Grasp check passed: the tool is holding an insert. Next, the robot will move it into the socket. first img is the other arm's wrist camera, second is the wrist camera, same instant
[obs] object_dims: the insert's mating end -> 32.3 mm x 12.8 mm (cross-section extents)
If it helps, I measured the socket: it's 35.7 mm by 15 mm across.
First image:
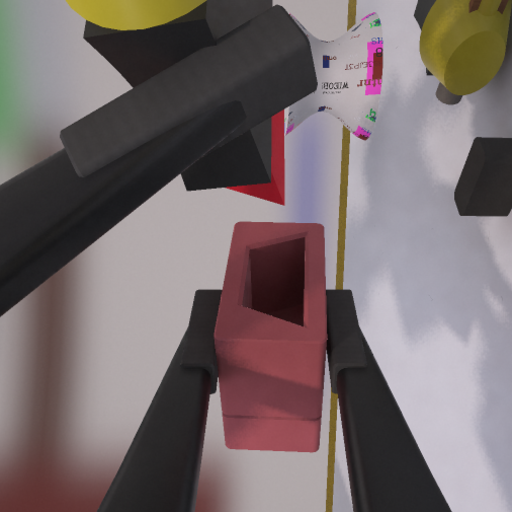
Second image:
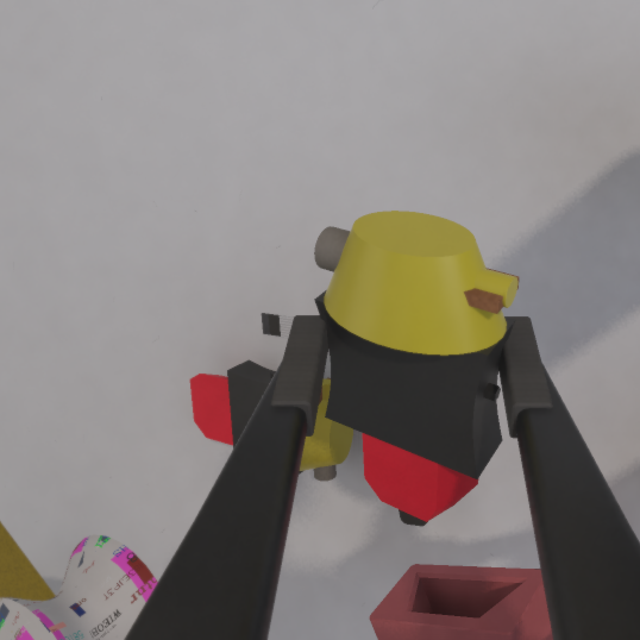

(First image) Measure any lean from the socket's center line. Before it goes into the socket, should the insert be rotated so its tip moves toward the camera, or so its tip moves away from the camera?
It should be rotated so its tip moves toward the camera.

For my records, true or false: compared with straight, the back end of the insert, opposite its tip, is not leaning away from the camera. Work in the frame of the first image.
True

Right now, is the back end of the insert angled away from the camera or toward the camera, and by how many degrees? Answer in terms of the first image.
Toward the camera, 28.7 degrees

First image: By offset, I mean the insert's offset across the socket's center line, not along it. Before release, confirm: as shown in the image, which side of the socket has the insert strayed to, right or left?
Left

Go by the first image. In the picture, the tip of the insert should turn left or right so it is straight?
left

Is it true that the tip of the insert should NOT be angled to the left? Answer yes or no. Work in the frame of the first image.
no

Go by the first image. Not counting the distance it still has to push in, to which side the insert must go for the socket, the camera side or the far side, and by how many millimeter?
To the camera side, 1.0 mm.

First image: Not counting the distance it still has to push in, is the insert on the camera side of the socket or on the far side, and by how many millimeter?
On the far side, 1.0 mm.

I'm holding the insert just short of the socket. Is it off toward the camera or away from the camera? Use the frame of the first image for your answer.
It's off away from the camera.
